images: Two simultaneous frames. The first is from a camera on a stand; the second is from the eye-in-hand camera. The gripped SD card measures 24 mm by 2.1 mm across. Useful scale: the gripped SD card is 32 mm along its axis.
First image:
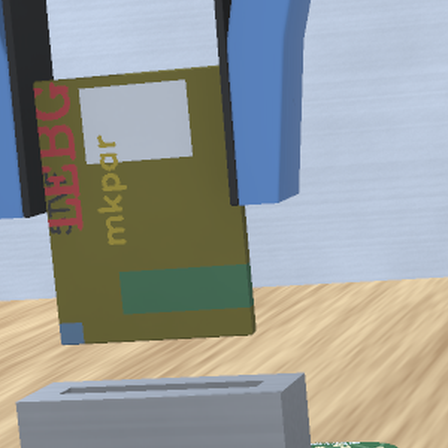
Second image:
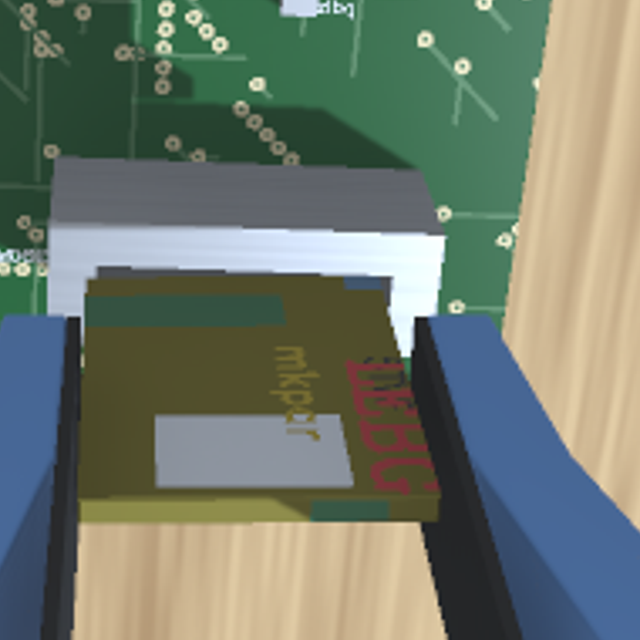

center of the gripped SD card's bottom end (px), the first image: (158, 339)
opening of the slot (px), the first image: (161, 387)
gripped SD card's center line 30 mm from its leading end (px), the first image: (133, 89)
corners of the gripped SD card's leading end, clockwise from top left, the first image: (61, 345), (67, 342), (256, 332), (252, 335)
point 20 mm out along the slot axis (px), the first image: (145, 227)
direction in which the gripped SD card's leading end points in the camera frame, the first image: [0.09, 0.99, 0.14]
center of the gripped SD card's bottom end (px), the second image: (231, 286)
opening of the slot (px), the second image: (243, 290)
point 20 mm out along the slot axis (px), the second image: (259, 412)
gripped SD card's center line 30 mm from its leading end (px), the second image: (257, 494)
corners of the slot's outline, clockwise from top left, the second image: (95, 265), (393, 276), (388, 315), (94, 304)
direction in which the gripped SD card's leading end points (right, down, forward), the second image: [-0.02, -0.43, 0.90]
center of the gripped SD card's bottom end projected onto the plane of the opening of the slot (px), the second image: (227, 250)
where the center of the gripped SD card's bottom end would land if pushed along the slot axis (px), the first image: (163, 393)
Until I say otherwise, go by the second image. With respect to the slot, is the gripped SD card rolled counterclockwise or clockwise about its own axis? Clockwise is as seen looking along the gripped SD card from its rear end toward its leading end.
counterclockwise
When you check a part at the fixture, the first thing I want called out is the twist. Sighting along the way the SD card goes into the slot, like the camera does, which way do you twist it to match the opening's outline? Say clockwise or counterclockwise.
clockwise
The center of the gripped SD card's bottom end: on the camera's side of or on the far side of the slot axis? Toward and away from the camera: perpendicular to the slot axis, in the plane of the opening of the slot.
camera's side
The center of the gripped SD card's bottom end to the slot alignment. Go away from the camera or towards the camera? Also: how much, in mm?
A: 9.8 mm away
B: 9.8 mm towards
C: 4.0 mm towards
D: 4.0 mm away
D
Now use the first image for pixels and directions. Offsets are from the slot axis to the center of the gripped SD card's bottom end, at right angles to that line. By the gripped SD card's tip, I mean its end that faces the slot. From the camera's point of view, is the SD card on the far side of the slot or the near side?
The near side
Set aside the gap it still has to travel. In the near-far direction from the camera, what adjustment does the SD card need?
Move it farther from the camera.
